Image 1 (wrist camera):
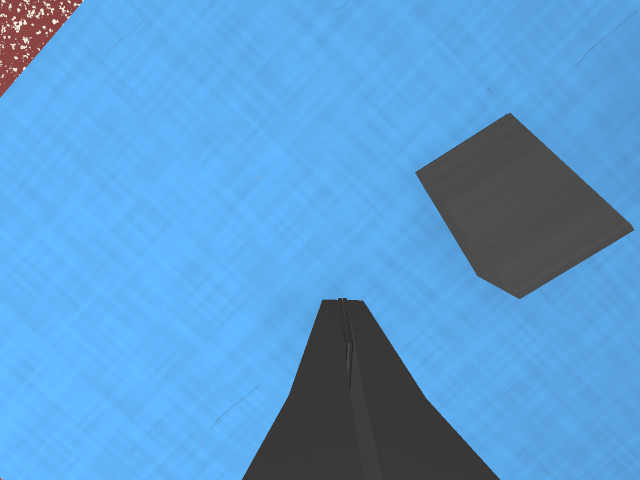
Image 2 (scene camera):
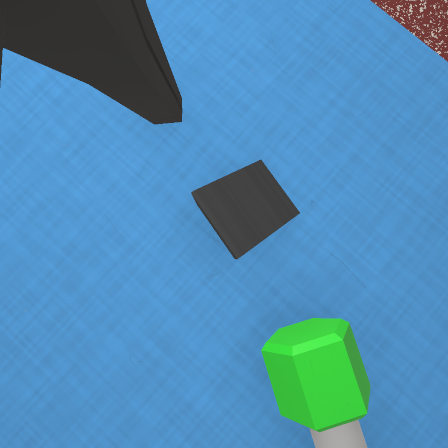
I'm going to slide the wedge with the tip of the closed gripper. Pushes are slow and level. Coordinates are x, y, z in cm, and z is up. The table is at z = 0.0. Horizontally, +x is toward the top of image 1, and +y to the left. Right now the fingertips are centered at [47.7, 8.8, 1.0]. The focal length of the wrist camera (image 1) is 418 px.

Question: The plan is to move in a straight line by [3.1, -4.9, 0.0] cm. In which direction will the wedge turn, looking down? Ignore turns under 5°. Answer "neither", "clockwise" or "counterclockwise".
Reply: neither
